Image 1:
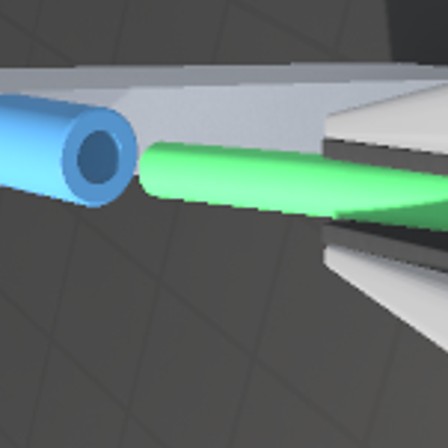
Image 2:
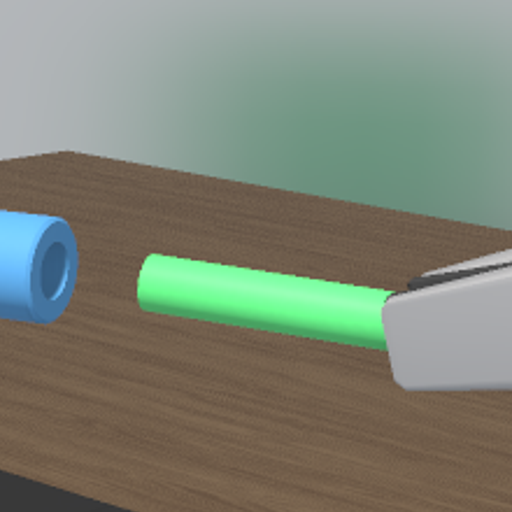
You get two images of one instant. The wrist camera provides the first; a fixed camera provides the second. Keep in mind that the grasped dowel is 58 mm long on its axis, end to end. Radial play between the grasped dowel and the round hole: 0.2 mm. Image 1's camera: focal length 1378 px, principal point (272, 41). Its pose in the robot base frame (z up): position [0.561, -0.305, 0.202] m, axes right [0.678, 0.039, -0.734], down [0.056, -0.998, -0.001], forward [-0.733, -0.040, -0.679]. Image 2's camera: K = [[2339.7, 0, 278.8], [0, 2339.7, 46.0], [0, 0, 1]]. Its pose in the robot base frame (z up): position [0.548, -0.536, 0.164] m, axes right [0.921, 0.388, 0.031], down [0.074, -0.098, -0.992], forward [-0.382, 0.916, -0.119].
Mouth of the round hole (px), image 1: (100, 157)
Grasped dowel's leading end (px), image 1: (159, 168)
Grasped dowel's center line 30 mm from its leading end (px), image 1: (376, 190)
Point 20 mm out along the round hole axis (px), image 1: (215, 180)
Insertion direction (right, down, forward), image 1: [-0.68, -0.06, 0.73]
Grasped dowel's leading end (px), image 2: (148, 282)
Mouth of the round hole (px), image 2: (54, 270)
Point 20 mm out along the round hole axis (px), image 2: (230, 293)
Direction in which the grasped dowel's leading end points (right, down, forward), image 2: [-0.94, -0.12, 0.32]
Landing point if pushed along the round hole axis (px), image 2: (54, 270)
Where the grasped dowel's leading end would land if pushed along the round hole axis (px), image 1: (99, 156)
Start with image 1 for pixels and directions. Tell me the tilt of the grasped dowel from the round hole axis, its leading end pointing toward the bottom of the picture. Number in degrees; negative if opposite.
3.7
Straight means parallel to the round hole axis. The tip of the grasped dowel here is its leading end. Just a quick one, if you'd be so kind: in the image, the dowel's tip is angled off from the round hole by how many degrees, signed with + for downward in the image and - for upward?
+3.7°
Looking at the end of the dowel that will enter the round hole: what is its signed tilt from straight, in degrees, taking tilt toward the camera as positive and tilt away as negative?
2.0°
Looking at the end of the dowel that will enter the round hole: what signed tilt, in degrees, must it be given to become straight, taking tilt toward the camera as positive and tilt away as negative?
-2.0°
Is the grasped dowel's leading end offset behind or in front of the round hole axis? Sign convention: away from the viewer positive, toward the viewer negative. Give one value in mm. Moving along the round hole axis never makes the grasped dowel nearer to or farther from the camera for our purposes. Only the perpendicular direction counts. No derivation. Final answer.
0.0
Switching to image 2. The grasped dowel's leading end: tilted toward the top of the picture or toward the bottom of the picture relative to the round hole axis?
Up
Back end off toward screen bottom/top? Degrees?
Toward screen bottom, 1.9°
